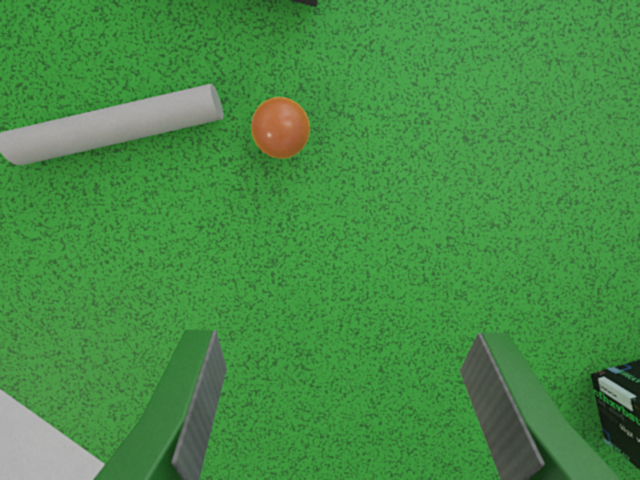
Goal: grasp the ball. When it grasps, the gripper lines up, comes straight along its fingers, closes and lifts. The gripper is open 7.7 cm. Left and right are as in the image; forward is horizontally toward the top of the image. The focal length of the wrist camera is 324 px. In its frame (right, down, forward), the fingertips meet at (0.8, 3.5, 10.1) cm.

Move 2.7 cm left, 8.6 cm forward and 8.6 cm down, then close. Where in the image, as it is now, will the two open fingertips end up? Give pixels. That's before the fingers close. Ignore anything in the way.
(211, 128) and (352, 131)

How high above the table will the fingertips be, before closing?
1.9 cm

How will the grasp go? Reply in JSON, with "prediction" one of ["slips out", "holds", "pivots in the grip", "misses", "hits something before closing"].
{"prediction": "holds"}
